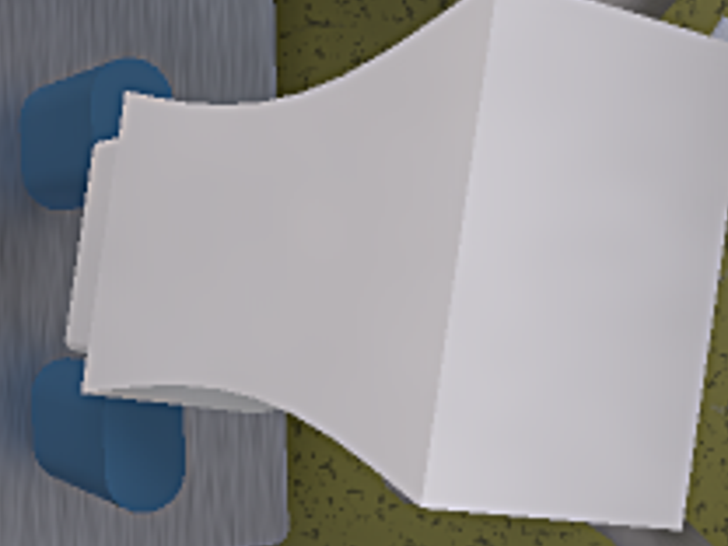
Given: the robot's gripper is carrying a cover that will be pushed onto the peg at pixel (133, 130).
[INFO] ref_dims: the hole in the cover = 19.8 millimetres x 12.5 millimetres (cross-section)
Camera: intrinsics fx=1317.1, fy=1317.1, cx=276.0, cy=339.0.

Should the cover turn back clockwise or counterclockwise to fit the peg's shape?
counterclockwise

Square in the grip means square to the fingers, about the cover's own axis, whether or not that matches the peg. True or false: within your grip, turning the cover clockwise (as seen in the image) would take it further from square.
True

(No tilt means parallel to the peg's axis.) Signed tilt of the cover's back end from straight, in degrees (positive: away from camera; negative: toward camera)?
-2.6°

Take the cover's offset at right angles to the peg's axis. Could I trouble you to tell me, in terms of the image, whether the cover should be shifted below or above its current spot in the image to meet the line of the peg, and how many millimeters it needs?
Above, 16.4 mm

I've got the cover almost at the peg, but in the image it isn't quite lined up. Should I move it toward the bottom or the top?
top

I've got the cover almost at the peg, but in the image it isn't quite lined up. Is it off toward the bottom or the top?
bottom
